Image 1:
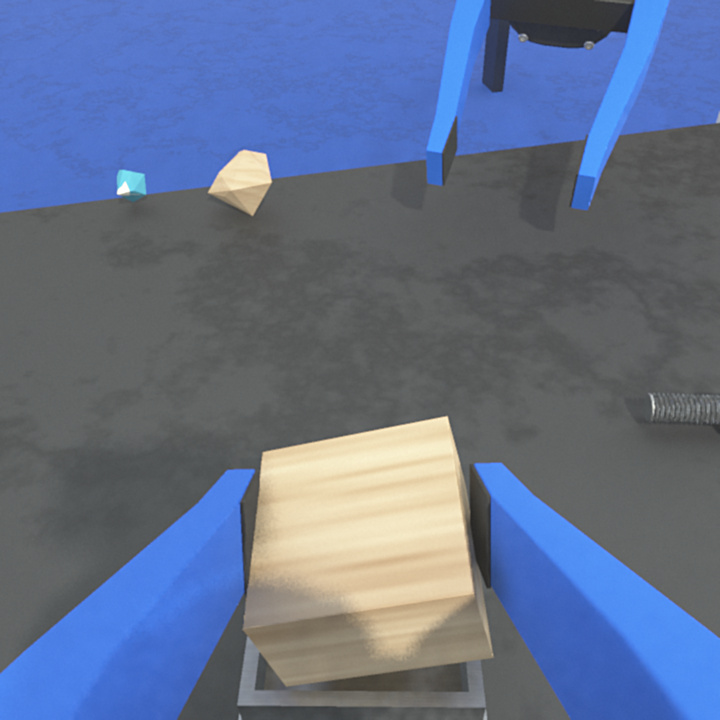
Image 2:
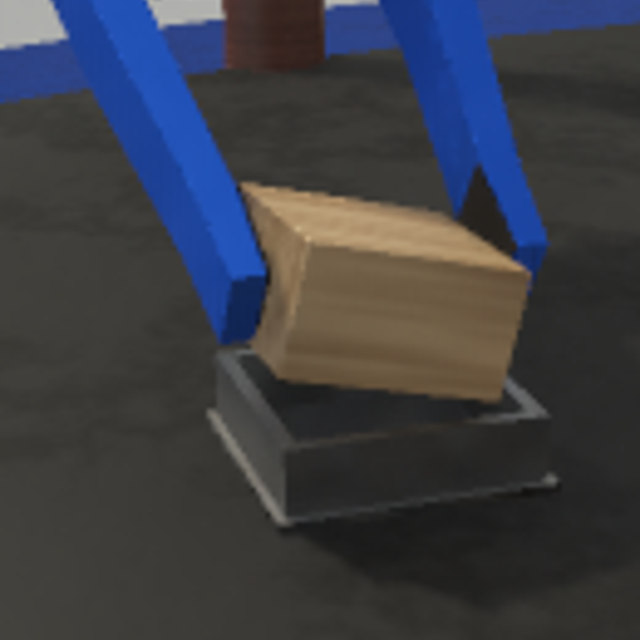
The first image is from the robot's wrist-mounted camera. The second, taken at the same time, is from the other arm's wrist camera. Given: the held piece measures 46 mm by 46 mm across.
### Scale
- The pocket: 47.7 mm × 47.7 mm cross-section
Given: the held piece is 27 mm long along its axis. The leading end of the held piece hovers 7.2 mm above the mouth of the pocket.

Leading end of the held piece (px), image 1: x=383, y=578
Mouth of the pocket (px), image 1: x=362, y=594
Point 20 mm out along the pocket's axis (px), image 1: x=361, y=546
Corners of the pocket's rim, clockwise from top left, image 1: x=277, y=515, x=451, y=515, x=469, y=692, x=254, y=690
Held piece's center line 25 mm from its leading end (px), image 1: x=355, y=517
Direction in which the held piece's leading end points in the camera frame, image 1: [0.26, 0.72, 0.64]
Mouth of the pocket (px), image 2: x=375, y=382
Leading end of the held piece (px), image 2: x=351, y=352
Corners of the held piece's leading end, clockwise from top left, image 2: x=213, y=306, x=412, y=329, x=499, y=402, x=280, y=380
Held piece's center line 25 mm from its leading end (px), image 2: x=379, y=234
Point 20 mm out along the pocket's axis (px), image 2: x=375, y=289
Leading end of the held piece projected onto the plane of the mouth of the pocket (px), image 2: x=351, y=385
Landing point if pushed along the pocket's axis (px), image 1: x=383, y=594

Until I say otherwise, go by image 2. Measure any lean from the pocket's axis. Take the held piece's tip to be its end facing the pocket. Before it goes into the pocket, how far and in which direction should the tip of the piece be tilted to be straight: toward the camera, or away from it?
5° away from the camera

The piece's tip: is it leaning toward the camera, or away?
toward

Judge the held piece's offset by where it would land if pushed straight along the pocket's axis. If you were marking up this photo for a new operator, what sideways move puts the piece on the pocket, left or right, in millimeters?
Right, 4.8 mm

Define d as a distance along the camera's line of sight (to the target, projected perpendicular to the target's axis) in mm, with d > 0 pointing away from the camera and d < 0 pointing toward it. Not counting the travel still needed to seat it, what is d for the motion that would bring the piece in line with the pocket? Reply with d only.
1.6

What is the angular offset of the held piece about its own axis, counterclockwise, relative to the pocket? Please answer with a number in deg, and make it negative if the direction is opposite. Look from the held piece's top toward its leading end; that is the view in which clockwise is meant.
2

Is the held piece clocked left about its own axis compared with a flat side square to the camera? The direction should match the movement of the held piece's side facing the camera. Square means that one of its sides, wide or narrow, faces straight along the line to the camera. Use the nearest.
No

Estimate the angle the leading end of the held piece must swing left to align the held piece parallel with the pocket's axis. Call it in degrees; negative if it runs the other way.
-13

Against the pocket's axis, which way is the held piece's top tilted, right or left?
Right

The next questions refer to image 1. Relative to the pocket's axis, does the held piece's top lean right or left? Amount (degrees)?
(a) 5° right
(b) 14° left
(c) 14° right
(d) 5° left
b

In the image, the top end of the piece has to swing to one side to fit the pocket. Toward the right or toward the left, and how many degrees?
Toward the right, 14°

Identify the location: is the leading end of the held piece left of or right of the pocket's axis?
Right

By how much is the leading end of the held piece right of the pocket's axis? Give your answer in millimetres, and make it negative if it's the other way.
5.0
